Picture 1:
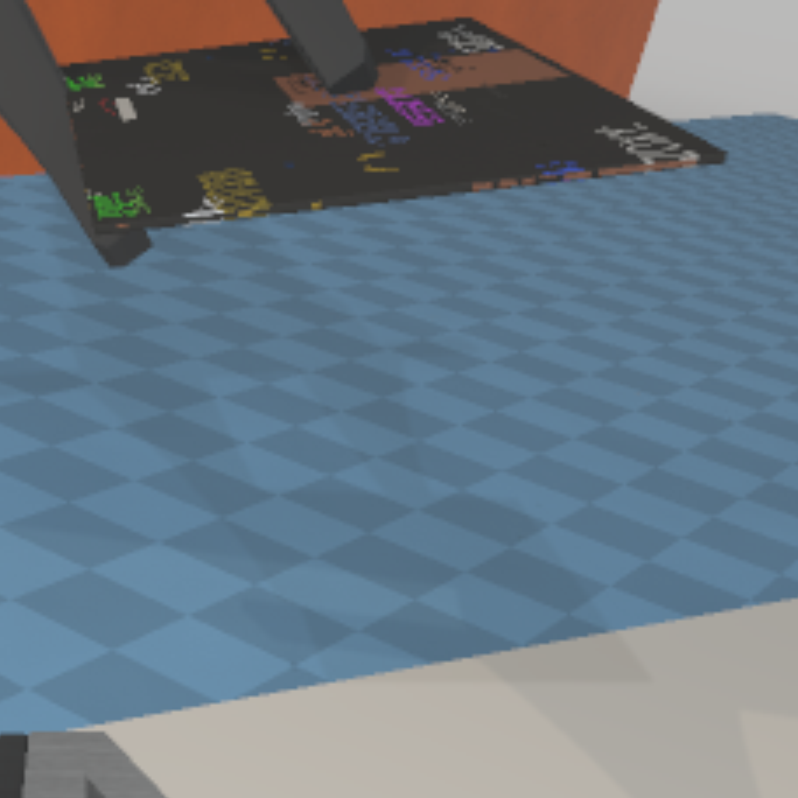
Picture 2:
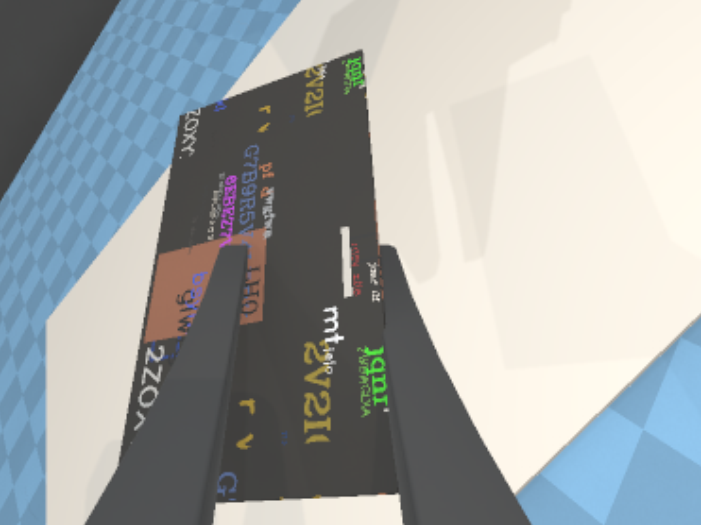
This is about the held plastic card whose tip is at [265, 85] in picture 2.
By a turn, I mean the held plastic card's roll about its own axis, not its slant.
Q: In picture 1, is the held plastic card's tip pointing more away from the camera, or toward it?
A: Toward
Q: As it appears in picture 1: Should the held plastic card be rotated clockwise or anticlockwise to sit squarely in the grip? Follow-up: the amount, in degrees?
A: Anticlockwise, 29.0 degrees
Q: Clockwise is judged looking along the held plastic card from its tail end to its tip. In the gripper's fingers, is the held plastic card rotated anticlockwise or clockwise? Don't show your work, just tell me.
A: Anticlockwise
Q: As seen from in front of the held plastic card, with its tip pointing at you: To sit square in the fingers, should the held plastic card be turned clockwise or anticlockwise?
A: Anticlockwise
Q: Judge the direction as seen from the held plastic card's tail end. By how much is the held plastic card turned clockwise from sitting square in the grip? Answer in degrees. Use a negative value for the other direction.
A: -29.0
